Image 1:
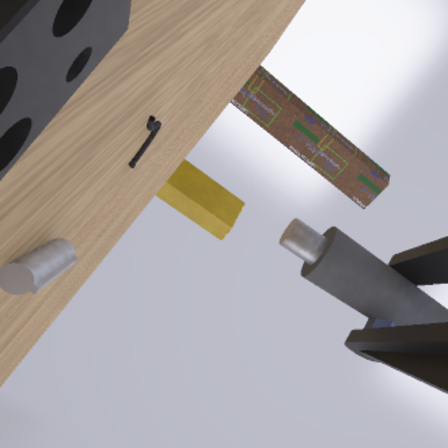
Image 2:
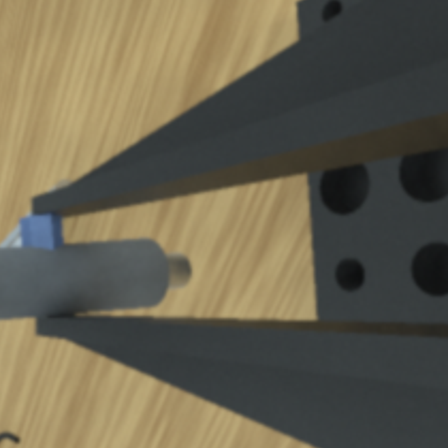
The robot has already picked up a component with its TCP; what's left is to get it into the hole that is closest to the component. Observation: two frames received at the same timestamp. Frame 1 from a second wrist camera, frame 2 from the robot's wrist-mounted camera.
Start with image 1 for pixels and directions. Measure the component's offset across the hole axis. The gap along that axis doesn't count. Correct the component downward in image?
No
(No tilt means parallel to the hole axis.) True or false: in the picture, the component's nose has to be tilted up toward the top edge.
True
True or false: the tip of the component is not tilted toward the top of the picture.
True
